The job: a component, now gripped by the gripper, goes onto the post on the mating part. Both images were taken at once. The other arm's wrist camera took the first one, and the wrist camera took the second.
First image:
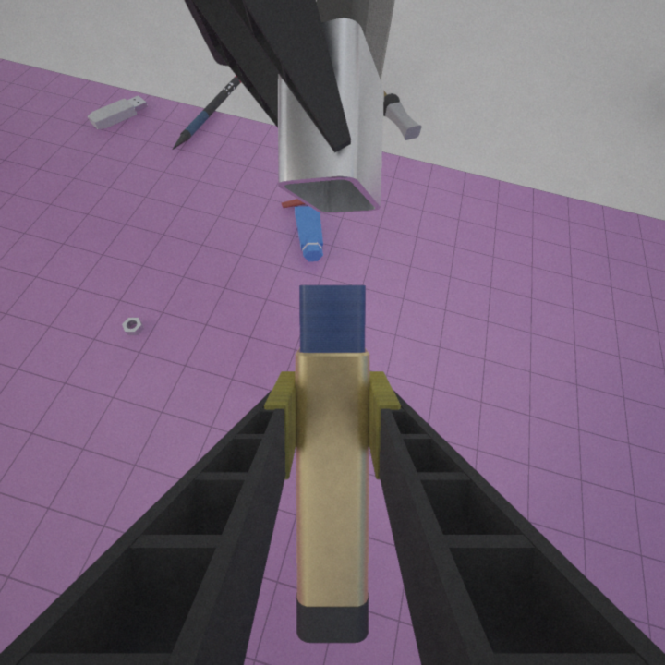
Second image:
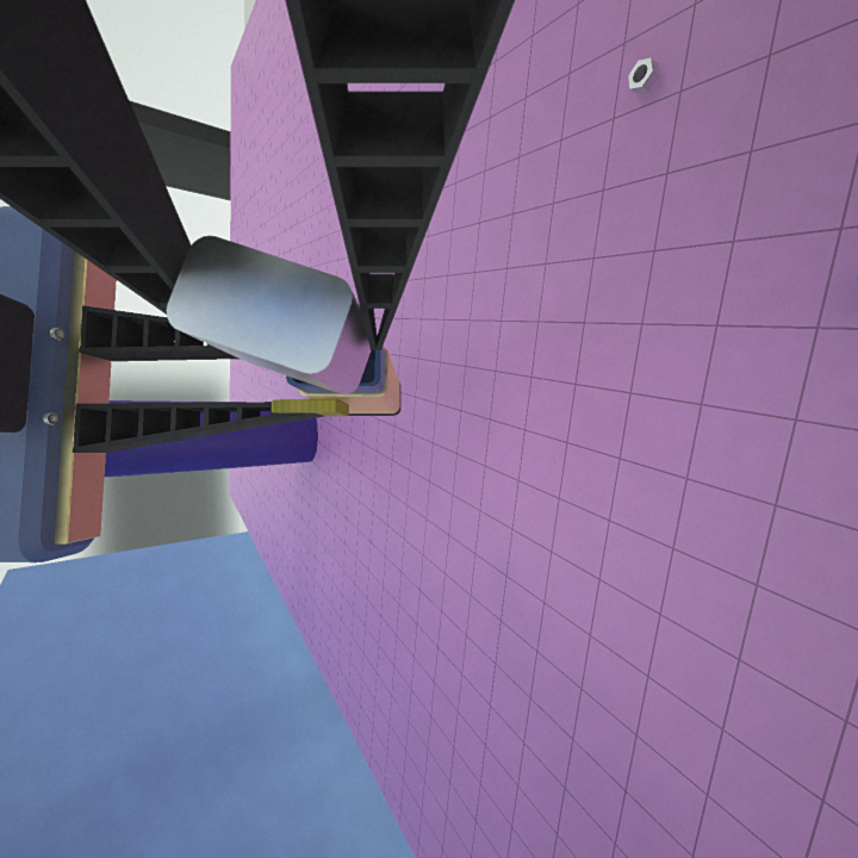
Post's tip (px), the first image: (332, 287)
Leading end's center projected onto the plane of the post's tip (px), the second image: (327, 362)
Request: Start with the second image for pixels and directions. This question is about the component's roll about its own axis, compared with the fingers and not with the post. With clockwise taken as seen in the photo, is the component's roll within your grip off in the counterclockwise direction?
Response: No
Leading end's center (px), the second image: (307, 343)
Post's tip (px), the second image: (333, 360)
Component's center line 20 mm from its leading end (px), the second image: (283, 323)
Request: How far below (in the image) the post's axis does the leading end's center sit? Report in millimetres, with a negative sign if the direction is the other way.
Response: +0.5
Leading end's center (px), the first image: (334, 198)
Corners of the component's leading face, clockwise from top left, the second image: (261, 289), (378, 328), (354, 398), (235, 358)
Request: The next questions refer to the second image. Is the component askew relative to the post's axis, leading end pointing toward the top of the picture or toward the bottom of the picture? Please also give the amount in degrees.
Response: 1.0° up
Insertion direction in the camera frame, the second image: [-0.01, 0.08, 1.00]
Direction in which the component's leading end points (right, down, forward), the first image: [-0.02, 1.00, 0.09]
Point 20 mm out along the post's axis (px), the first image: (332, 216)
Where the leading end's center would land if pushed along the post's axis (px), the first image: (334, 287)
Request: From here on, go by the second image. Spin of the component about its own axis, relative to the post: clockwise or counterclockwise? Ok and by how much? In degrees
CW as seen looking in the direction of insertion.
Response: 18.7° clockwise
